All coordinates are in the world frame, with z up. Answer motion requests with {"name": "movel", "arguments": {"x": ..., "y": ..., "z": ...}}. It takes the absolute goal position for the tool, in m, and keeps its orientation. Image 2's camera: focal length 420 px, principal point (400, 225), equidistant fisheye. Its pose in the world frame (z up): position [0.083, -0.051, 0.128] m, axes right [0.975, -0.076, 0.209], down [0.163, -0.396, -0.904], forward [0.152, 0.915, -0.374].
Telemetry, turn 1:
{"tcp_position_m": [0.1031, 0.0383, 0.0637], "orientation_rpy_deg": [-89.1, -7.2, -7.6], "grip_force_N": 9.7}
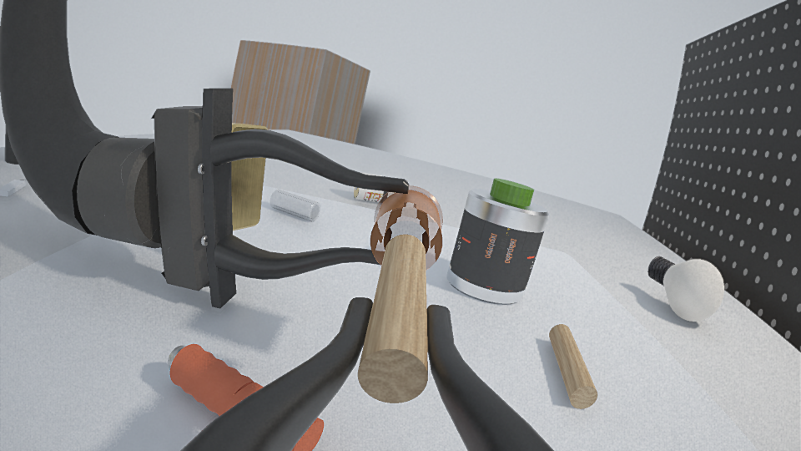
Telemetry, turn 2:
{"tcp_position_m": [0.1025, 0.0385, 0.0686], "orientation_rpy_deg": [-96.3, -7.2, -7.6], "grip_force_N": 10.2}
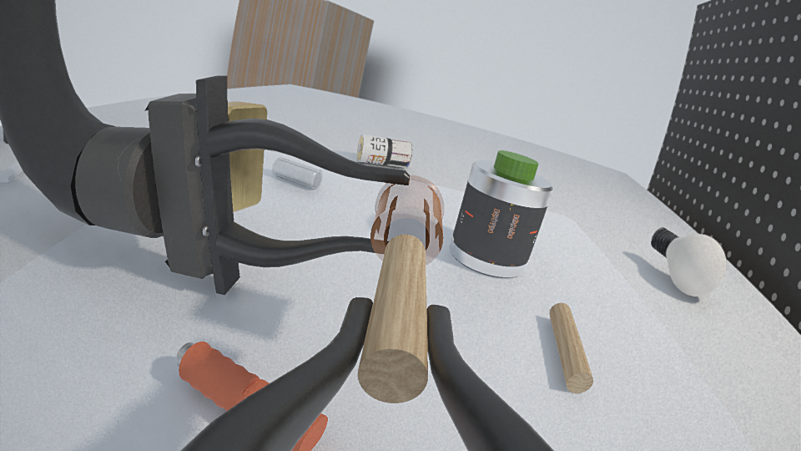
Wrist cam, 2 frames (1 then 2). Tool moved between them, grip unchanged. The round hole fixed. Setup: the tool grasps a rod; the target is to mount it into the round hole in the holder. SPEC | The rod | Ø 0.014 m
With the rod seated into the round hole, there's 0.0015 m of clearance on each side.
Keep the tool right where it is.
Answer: {"name": "movel", "arguments": {"x": 0.1025, "y": 0.0385, "z": 0.0686}}

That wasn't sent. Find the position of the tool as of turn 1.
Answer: [0.1031, 0.0383, 0.0637]

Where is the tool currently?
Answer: [0.1025, 0.0385, 0.0686]
